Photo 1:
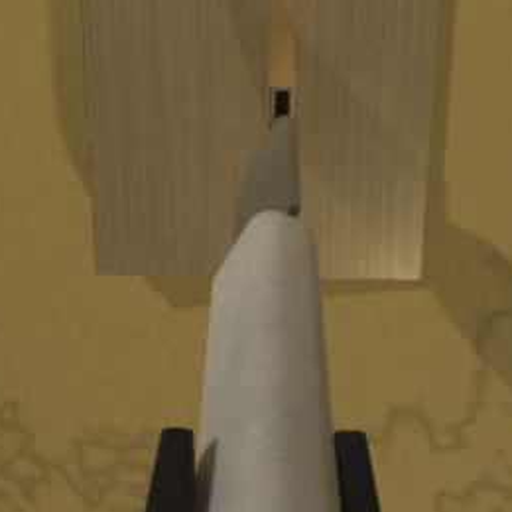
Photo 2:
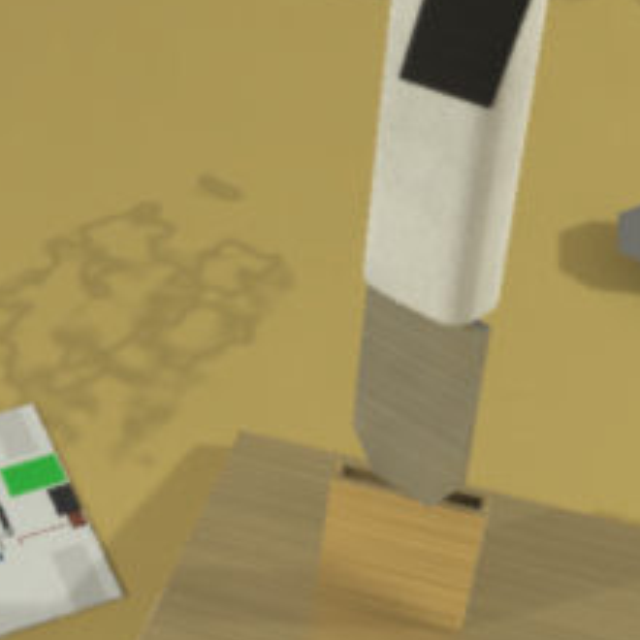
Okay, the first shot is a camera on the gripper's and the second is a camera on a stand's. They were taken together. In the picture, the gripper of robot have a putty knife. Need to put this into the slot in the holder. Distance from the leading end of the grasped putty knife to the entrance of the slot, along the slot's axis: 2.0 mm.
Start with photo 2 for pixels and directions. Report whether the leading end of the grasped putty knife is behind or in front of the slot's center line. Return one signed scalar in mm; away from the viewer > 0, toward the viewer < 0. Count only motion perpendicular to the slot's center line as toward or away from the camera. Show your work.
Photo 2: tip at [403, 489], slot at [411, 486]
Photo 1: tip at [265, 141], slot at [281, 140]
Let g be the gap along the axis, d the offset away from photo 2's camera, and s the offset to the right in photo 2
s ≈ -1.3 mm
In photo 2 it looks -0.7 mm out along the axis: 0.77 g + 0.64 d = -0.7
In photo 1 it looks -3.6 mm across the axis (right is positive): 1.0 d + 0.06 s = -3.6
Solving: g = 2.0 mm, d = -3.5 mm
=> -3.5

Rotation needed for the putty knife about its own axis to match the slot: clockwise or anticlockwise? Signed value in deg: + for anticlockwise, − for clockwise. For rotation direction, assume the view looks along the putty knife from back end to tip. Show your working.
Across its tip, its midline runs from [375, 472] to [431, 507]
Matched to the slot, that would run from [366, 481] to [439, 497]
So it's rolled about 28° clockwise
=> 28

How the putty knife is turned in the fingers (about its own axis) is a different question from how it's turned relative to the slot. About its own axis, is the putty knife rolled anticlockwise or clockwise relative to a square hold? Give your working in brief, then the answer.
Across its tip, its midline runs from [375, 472] to [431, 507]
Square in the fingers, that would run from [366, 481] to [439, 497]
So it's rolled about 28° clockwise
=> clockwise

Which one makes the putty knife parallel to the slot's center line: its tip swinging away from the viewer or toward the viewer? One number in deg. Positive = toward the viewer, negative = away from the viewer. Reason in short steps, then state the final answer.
If it were straight, the putty knife would be seen about 50° from end-on
It's seen about 51° from end-on
Its back end leans 51 - 50 = 1° away from the viewer, so its tip points toward the viewer
=> -1

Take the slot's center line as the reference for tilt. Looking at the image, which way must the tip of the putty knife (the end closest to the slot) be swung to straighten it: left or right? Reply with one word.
left

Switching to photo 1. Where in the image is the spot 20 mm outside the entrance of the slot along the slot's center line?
[283, 195]

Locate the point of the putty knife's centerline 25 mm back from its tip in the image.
[265, 208]

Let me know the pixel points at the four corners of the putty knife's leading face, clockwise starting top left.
[277, 117], [281, 119], [253, 164], [249, 162]

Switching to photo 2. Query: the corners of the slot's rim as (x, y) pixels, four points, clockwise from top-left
[344, 464], [482, 498], [479, 509], [340, 475]

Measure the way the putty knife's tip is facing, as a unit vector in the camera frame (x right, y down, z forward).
[0.00, 0.79, 0.61]

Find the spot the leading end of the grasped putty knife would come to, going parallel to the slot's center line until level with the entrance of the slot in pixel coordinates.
[401, 498]

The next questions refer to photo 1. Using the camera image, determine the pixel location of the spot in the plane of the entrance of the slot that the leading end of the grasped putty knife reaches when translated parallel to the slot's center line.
[265, 136]
